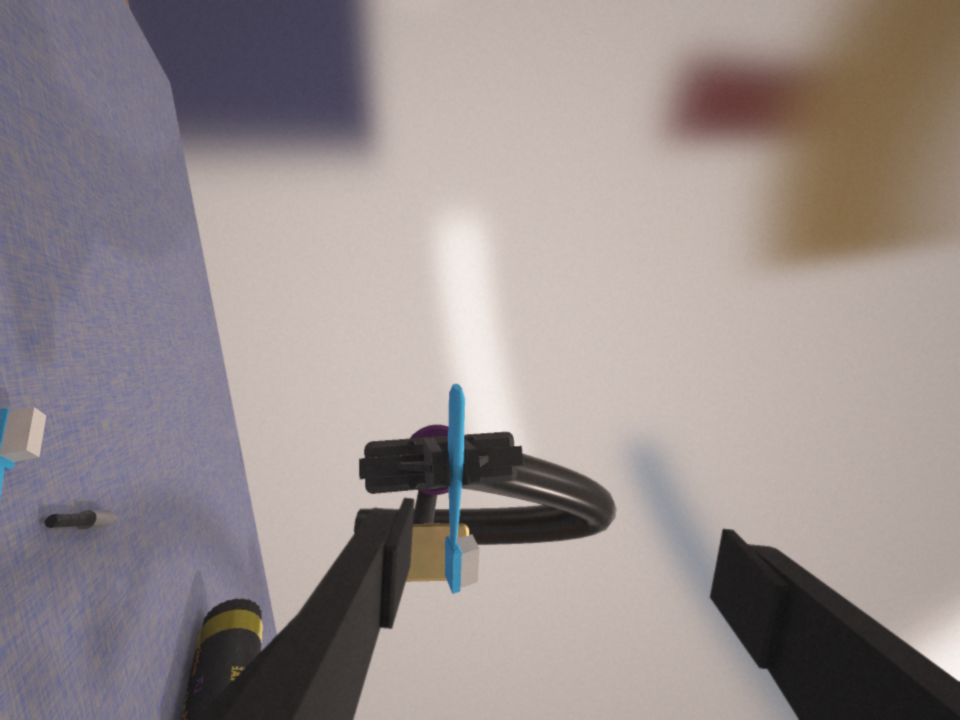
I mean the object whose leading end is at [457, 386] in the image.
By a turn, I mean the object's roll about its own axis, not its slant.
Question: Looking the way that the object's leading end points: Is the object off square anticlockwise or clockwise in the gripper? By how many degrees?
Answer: 12.8° clockwise
